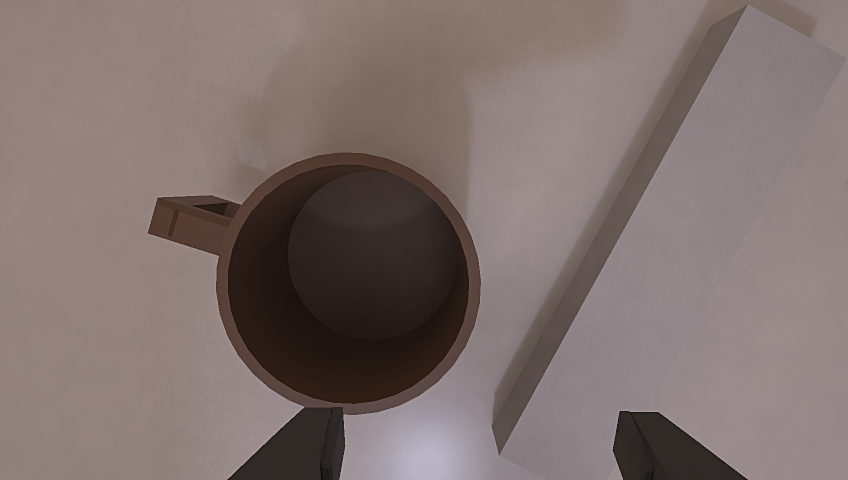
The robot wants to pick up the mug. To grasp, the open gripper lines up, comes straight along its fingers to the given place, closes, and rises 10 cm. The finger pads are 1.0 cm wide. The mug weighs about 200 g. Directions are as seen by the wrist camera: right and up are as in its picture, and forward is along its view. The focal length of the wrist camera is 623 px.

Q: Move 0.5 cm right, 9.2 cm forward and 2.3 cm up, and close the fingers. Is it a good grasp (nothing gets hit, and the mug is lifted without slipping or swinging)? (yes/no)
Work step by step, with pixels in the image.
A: Open fingertips: [392, 277] and [546, 279]
Their height above the table: 5.5 cm
Way in: clear.
The fingers overlap it by 3.1 cm from their tips.
Width at the pads: 0.6 cm
Once gripped, the pads press on it about 10° from head-on.
Weight: about 200 g
Center of mass: [349, 260]
The pads can hold that.
Answer: yes

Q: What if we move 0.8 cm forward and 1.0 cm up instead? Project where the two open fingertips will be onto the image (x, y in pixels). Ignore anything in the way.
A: [349, 367] and [603, 370]

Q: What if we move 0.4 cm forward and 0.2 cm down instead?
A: [347, 429] and [608, 433]

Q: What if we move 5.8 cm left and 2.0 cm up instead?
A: [44, 322] and [314, 325]

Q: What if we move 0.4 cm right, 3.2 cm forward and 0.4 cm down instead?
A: [378, 401] and [592, 404]
